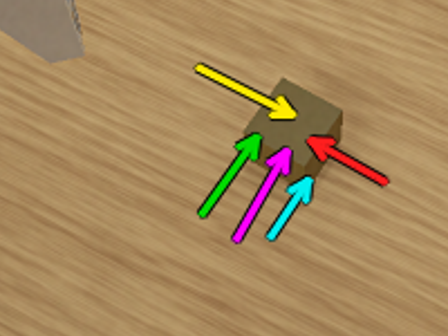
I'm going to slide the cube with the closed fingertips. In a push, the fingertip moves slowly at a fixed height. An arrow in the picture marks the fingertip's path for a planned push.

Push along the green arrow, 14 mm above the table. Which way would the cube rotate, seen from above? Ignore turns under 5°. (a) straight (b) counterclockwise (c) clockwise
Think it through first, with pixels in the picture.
The push goes from (202, 213) to (256, 137).
In the picture, it goes mostly up.
The center of mass is at (294, 135).
The push's line passes left of the center of mass.
Pushing up, left of the center of mass, turns it clockwise.
Answer: c
